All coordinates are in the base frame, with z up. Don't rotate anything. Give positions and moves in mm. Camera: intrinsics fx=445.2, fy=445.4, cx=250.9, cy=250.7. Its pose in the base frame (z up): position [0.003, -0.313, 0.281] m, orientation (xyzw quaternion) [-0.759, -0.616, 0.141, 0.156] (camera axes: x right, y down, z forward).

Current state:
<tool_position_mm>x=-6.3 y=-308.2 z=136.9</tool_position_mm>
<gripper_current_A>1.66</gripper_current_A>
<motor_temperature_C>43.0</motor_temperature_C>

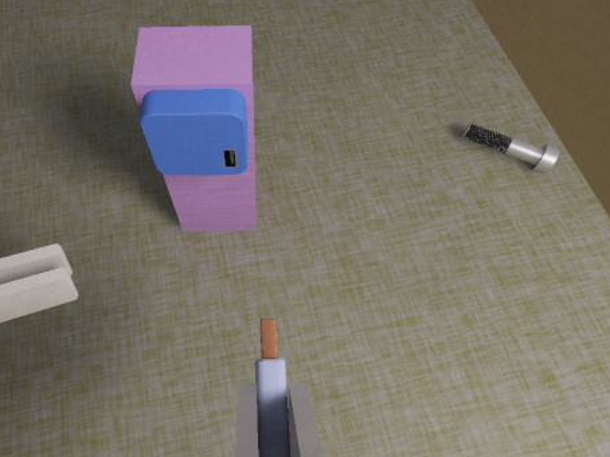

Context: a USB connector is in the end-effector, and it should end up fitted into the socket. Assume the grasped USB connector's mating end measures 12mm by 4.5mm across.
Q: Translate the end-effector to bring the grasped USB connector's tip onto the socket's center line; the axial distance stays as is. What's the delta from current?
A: x=-3.2 y=-15.5 z=-32.8
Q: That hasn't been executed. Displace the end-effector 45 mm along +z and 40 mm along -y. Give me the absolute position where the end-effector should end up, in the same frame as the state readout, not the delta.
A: x=-6.3 y=-348.2 z=181.9
